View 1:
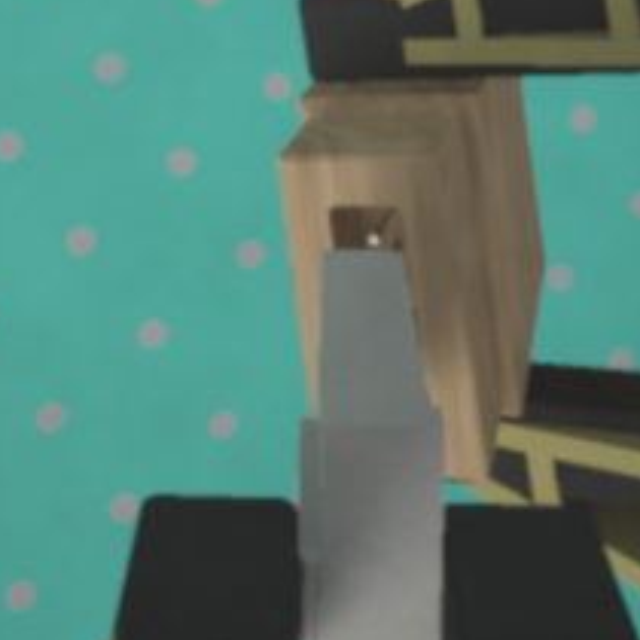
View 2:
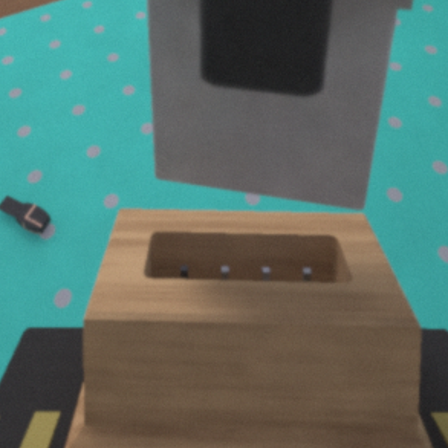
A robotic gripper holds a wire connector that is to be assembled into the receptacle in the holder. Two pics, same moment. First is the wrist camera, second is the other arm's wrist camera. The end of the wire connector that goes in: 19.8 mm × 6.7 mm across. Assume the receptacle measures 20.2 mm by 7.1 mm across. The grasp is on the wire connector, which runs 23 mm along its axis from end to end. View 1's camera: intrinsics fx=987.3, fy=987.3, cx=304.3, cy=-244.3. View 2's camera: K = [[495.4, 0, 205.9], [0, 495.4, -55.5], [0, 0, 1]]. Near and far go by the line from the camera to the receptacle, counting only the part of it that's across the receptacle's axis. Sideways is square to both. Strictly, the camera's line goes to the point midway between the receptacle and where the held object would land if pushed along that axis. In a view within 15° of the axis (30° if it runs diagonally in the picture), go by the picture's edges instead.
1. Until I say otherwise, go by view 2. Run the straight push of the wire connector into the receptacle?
No. Swing the wire connector's rear end 18 deg away from the camera, pivoting on its leading end. Roll it 9 deg counterclockwise, as seen from its rear end. Move the wire connector 1 mm left and 1 mm away from the camera. Then slide it straight in.
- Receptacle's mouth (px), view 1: [378, 316]
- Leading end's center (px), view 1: [357, 370]
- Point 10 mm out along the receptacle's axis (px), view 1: [348, 386]
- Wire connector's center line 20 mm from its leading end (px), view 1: [375, 567]
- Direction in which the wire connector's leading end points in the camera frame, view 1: [0.00, 0.01, 1.00]
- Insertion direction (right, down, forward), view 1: [0.31, -0.03, 0.95]
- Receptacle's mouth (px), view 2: [245, 255]
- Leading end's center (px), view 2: [258, 168]
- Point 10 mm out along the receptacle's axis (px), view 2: [247, 160]
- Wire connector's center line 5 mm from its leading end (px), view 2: [260, 129]
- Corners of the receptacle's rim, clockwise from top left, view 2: [151, 231], [336, 235], [354, 283], [142, 278]
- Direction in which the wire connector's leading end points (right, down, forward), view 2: [0.00, 0.93, 0.37]
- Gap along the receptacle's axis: 10 mm
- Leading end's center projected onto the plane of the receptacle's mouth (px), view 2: [256, 260]
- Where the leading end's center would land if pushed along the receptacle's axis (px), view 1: [385, 305]
